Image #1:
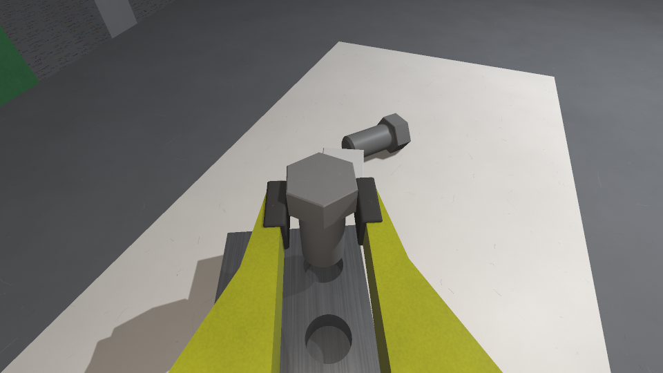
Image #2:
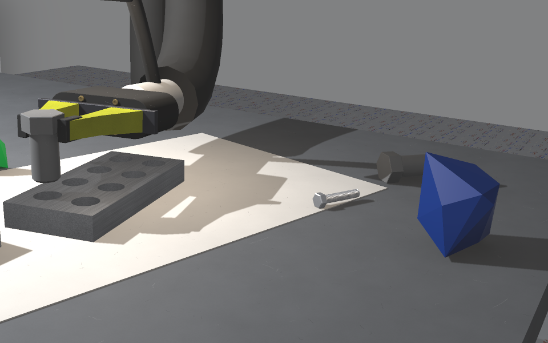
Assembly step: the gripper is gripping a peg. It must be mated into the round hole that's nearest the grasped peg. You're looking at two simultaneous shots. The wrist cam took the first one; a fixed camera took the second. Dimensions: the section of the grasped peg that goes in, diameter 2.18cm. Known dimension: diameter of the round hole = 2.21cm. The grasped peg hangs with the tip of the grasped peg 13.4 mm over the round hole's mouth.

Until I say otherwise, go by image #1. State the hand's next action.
It's lined up and straight, so push it straight in.
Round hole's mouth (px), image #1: (323, 264)
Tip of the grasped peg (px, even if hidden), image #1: (323, 250)
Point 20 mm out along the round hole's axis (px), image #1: (322, 243)
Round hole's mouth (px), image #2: (47, 195)
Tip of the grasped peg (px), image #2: (46, 179)
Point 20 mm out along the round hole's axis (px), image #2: (46, 171)
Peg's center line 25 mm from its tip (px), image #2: (44, 149)
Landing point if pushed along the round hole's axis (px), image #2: (47, 195)
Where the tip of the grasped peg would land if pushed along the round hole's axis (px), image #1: (323, 264)
